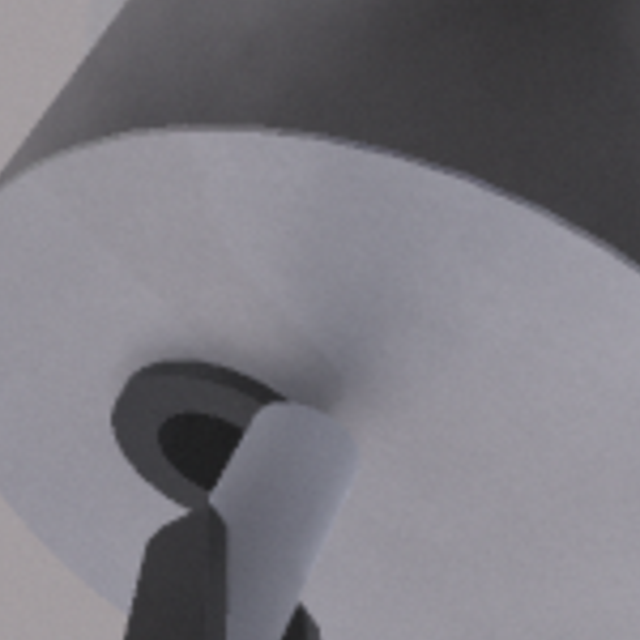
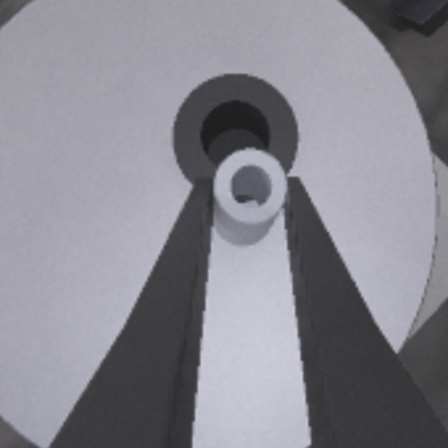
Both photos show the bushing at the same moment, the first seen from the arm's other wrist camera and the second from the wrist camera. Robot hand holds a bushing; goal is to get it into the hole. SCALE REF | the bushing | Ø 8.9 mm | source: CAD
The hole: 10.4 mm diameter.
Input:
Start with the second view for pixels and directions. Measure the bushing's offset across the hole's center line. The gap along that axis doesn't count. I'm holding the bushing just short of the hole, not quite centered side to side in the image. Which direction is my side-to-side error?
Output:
Rightward.

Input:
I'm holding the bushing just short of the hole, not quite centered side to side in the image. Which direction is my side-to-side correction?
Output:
Leftward.

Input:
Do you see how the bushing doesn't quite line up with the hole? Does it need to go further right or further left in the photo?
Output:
It needs to go further left.

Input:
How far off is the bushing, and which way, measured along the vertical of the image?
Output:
11 mm toward the bottom

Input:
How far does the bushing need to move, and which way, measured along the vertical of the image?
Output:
11 mm toward the top

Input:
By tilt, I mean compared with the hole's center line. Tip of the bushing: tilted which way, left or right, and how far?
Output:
3° to the left
